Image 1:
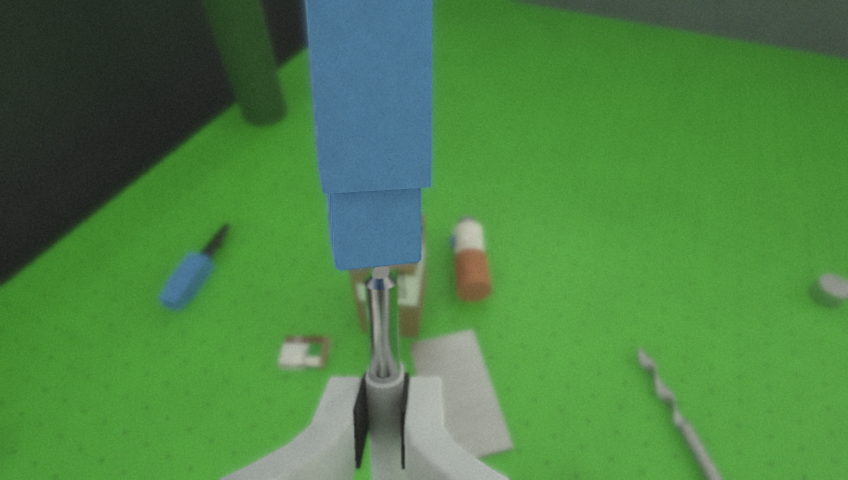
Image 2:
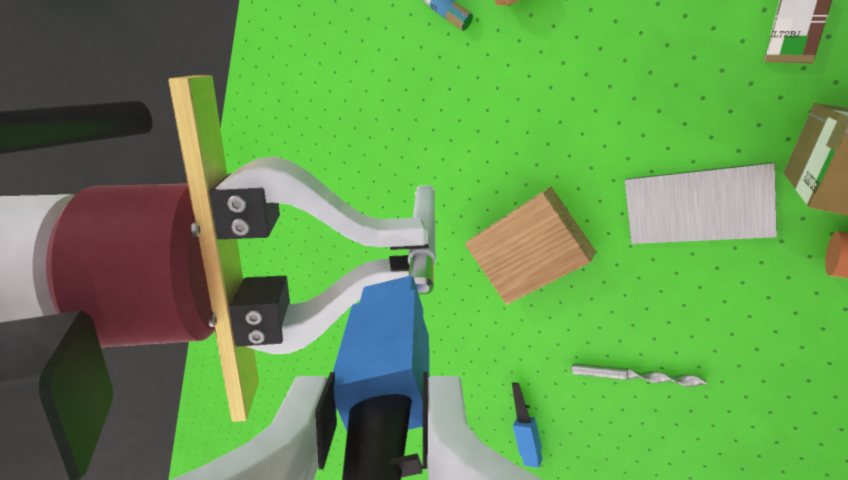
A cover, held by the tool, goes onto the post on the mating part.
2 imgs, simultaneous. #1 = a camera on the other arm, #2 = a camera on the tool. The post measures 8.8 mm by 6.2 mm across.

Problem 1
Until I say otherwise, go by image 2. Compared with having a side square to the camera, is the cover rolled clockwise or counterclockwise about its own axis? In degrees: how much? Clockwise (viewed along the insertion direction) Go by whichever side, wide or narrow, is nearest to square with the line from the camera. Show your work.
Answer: Across its leading end, its midline runs from (368, 305) to (418, 293)
Square to the camera, that would run from (367, 296) to (419, 302)
So it's rolled about 23° counterclockwise
Final answer: 23° counterclockwise
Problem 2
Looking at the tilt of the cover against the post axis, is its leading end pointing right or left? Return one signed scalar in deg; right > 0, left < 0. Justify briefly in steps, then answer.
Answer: Leading end at (393, 299)
50 mm back along its center line: (379, 414)
If it were straight, that would be at (375, 413)
The difference has a component of 4.2 px right
At about 4.75 px/mm, that's 4.2 / 4.75 = 0.9 mm
Its back end leans asin(0.9 / 50) = 1° that way, so its leading end points left
Final answer: -1
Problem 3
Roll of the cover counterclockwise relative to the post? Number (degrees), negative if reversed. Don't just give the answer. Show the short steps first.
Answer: Across its leading end, its midline runs from (368, 305) to (418, 293)
Matched to the post, that would run from (367, 299) to (419, 299)
So it's rolled about 15° counterclockwise
Final answer: 15
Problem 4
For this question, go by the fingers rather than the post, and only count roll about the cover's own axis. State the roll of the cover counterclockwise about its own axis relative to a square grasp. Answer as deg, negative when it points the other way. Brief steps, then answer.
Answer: Across its leading end, its midline runs from (368, 305) to (418, 293)
Square in the fingers, that would run from (367, 299) to (419, 299)
So it's rolled about 15° counterclockwise
Final answer: 15
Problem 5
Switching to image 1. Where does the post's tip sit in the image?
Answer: (380, 272)
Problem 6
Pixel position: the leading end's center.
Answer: (372, 249)
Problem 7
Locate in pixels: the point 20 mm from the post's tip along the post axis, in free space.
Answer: (376, 168)
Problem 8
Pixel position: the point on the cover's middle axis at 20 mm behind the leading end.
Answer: (367, 128)
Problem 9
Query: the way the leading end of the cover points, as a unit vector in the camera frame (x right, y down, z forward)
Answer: [0.00, 0.94, 0.34]
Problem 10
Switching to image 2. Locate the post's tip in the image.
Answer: (420, 288)
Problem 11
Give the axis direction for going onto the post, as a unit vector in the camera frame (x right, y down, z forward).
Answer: [0.00, -0.36, 0.93]
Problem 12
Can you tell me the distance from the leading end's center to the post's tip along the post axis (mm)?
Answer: 8.0
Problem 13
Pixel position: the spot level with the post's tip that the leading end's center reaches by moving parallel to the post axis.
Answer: (395, 287)
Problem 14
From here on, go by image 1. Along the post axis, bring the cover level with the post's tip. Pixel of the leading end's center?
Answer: (375, 291)
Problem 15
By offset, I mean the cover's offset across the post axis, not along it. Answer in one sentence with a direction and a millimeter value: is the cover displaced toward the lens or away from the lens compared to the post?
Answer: It is displaced 8.0 mm toward the lens.
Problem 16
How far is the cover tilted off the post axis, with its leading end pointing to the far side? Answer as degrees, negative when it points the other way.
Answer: -1
